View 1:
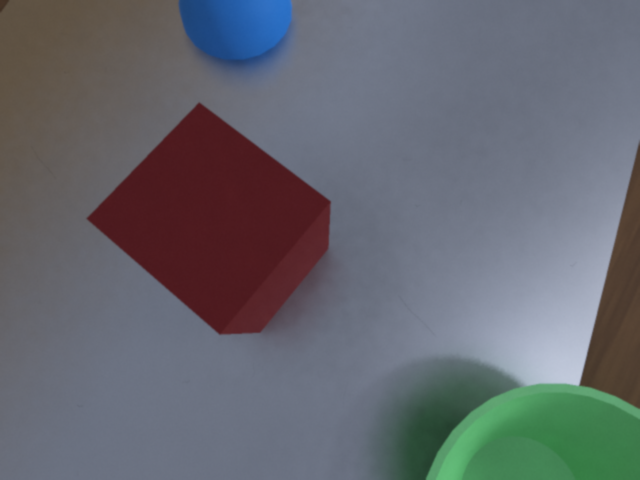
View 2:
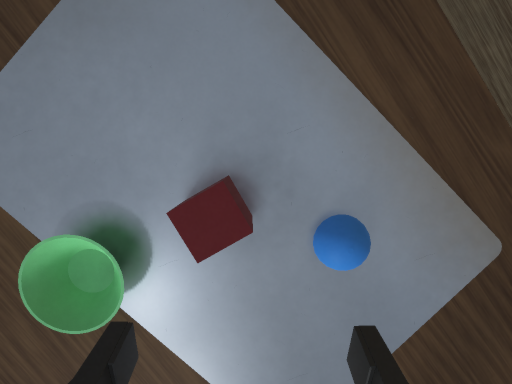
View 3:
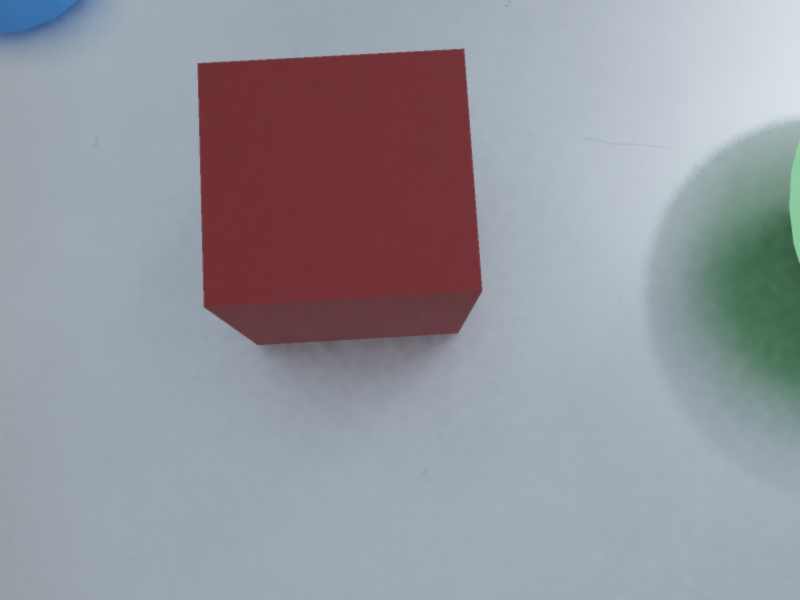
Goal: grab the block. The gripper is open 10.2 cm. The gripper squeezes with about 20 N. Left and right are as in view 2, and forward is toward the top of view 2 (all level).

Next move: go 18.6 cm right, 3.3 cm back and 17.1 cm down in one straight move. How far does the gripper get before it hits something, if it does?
All the way
